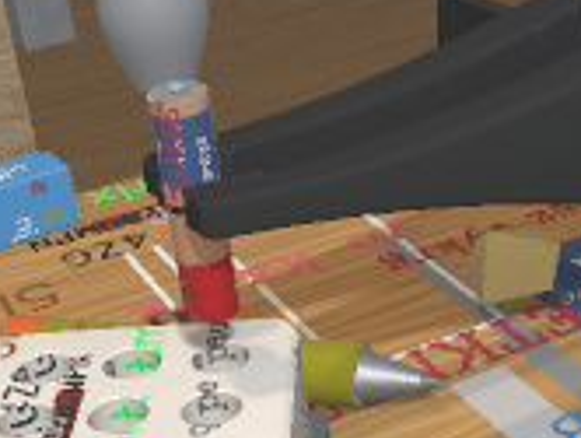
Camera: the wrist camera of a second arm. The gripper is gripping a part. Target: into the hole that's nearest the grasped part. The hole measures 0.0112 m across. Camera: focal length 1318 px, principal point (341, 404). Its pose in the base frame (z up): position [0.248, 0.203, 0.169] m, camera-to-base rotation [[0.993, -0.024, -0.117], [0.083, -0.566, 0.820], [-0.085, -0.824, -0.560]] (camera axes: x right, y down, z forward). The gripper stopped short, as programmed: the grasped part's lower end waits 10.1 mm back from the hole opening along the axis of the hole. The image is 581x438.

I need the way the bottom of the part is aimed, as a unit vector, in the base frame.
[0.00, 0.00, -1.00]

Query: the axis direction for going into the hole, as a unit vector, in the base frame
[0.00, 0.00, -1.00]

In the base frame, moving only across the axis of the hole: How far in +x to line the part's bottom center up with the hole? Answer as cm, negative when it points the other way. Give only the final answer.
0.0

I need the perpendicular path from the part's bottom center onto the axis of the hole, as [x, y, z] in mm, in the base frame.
[0.0, 0.1, 0.0]

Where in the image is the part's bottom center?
(212, 312)

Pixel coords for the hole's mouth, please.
(220, 356)

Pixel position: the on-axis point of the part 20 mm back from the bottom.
(197, 216)

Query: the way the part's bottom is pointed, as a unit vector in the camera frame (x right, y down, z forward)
[0.09, 0.83, 0.56]

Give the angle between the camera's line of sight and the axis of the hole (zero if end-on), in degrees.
59

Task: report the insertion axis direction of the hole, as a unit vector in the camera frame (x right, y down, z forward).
[0.09, 0.82, 0.56]

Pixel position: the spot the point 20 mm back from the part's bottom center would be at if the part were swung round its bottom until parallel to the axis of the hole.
(197, 217)

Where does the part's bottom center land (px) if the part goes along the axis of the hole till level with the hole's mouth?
(219, 356)

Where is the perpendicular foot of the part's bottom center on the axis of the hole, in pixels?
(212, 311)
